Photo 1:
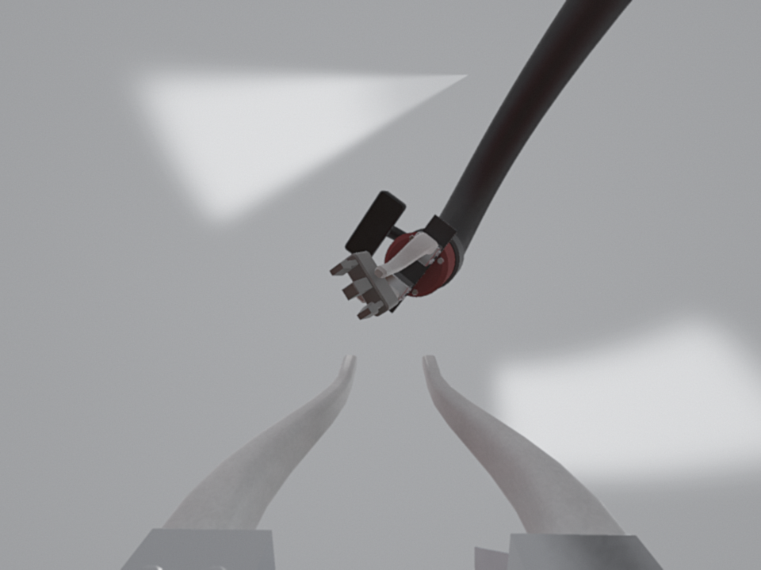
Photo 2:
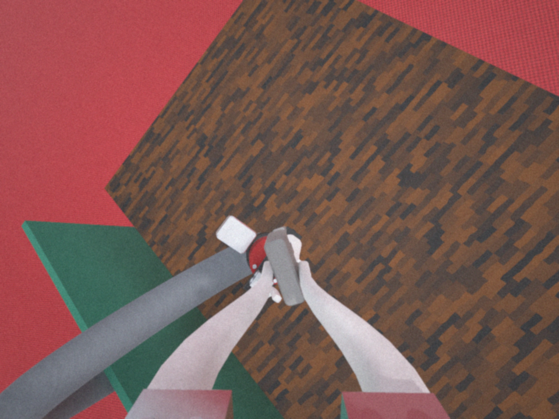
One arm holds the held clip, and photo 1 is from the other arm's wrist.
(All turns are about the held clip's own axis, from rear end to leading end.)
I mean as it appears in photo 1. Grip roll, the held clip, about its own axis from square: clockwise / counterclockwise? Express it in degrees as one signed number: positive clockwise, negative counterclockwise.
19
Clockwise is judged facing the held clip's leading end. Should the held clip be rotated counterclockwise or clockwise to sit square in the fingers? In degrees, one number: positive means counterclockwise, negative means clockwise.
19
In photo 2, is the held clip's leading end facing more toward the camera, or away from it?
away
